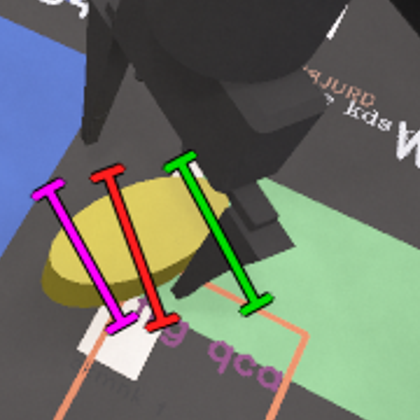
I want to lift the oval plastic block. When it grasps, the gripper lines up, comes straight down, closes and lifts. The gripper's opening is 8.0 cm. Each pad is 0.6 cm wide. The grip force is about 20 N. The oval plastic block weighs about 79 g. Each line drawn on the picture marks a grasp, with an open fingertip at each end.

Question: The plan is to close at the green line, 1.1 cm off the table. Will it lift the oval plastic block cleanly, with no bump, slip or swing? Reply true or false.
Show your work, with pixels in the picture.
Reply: Open fingertips: (180, 161) and (256, 304)
Way in: clear.
The fingers overlap it by 1.8 cm from their tips.
They meet a corner or a slope.
That's too steep for friction to hold.
Answer: false
